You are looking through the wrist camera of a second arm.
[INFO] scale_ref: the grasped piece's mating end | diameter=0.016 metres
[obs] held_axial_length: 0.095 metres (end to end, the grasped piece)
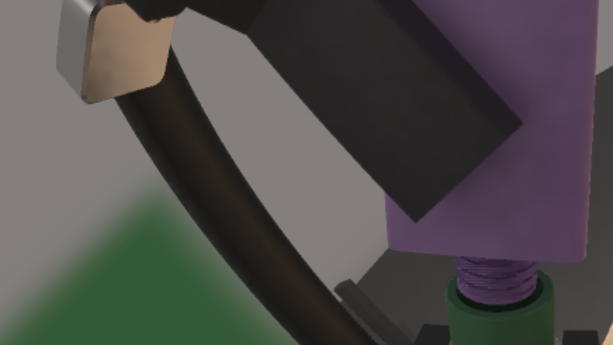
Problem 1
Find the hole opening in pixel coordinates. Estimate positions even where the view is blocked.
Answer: (499, 287)

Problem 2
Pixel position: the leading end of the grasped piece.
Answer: (496, 284)

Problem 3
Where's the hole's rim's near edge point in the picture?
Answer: (501, 312)

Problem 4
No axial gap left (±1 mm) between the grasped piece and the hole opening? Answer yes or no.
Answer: yes

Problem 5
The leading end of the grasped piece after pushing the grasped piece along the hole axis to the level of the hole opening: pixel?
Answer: (497, 287)

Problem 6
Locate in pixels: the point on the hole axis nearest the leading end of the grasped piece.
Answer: (499, 285)

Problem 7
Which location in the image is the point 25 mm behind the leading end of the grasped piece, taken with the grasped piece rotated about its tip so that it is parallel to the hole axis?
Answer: (490, 164)

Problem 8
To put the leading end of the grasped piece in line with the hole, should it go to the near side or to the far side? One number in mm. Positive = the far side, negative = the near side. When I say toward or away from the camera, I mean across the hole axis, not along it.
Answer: 0

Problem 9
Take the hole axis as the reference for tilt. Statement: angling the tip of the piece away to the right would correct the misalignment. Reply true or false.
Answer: true

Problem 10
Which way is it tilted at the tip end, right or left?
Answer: left

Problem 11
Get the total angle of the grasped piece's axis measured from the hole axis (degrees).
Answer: 3 degrees
